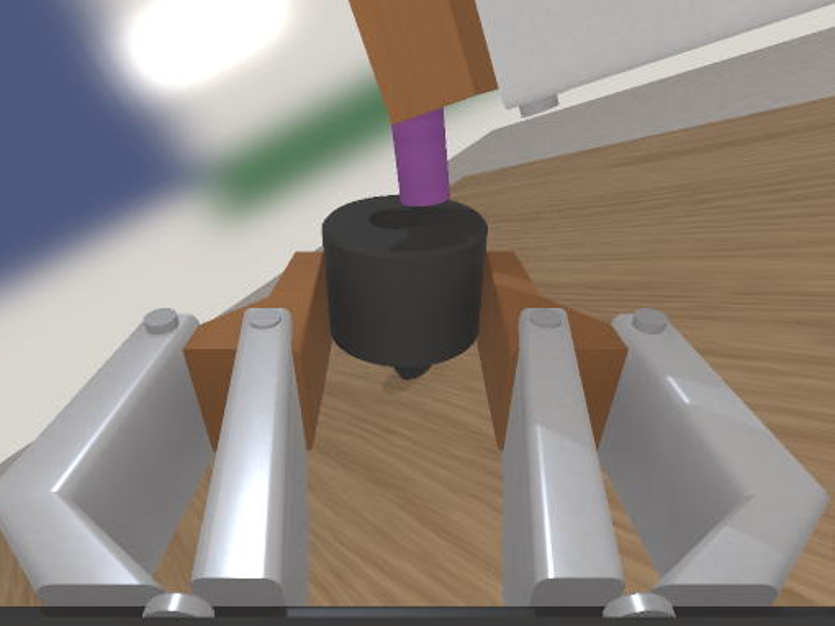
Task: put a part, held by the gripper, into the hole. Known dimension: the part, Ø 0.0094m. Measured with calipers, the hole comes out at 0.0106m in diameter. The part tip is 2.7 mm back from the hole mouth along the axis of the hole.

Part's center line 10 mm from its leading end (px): [419, 144]
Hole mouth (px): [396, 218]
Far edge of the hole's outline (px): [397, 209]
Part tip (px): [425, 198]
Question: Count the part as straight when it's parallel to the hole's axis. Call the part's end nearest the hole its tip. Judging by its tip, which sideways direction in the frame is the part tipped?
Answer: Right
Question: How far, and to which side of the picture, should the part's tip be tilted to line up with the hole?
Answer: 7° to the left
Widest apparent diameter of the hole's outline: 56 px
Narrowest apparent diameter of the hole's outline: 20 px
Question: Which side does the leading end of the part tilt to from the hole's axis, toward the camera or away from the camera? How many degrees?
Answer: 3° toward
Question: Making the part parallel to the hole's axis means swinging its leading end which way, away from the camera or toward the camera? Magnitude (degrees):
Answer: 3° away
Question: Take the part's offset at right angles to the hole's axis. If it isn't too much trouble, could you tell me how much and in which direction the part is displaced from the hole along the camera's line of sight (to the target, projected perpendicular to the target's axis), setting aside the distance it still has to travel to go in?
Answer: 3 mm away from the camera
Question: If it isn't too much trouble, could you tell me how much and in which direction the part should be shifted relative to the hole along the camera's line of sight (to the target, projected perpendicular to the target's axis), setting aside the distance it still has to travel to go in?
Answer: 3 mm toward the camera
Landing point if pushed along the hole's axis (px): [425, 212]
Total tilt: 7°
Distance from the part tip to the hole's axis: 6 mm
